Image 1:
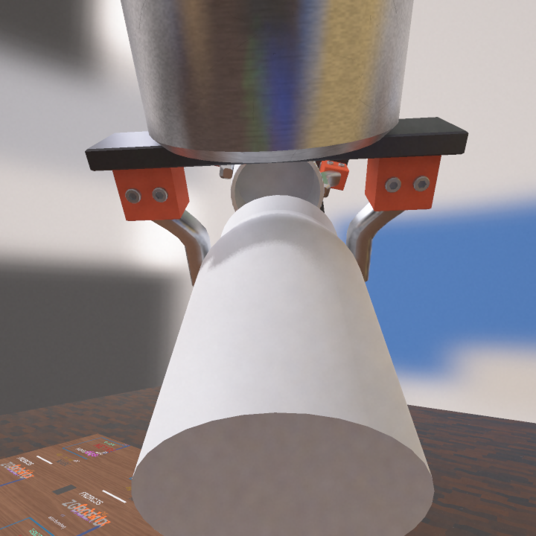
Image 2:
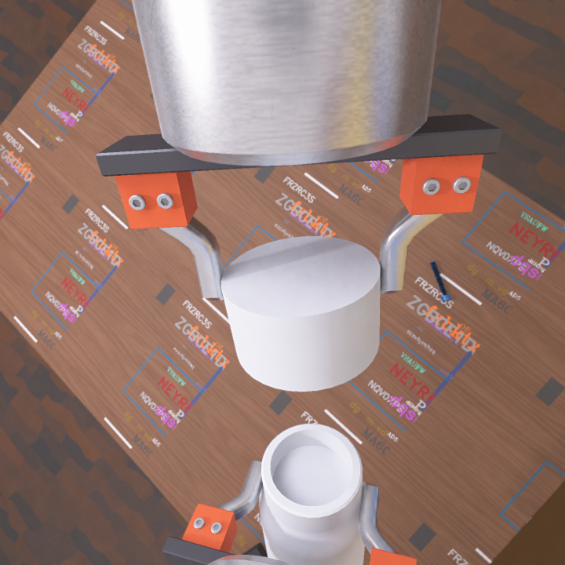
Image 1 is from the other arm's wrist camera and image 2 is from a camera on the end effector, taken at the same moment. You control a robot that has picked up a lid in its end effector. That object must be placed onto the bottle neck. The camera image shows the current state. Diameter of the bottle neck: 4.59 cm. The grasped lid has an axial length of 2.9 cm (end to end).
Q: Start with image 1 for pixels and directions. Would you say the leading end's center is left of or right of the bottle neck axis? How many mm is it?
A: left, 0.5 mm
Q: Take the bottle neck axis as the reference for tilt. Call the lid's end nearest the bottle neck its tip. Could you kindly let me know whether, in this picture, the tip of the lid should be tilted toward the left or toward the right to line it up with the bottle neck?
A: The tip should be tilted toward the left.
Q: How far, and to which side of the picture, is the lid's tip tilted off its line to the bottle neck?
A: 3° to the right
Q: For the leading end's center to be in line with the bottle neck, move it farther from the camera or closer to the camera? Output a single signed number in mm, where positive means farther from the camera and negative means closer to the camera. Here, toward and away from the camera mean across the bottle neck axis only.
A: -4.9
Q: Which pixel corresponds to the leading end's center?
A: [277, 194]
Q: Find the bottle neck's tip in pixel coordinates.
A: [278, 250]
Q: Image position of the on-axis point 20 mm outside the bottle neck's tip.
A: [278, 227]
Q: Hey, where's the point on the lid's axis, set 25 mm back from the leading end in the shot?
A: [275, 179]
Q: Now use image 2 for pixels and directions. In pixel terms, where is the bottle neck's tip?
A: [311, 464]
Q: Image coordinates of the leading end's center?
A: [306, 338]
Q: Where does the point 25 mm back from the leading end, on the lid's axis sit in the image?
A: [300, 280]
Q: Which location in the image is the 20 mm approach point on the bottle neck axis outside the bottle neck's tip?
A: [309, 436]
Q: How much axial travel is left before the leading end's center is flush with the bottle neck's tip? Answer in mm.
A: 70.6 mm
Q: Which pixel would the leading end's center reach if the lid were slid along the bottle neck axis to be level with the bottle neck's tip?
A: [312, 454]
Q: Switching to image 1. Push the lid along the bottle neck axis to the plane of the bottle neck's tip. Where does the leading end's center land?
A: [277, 260]
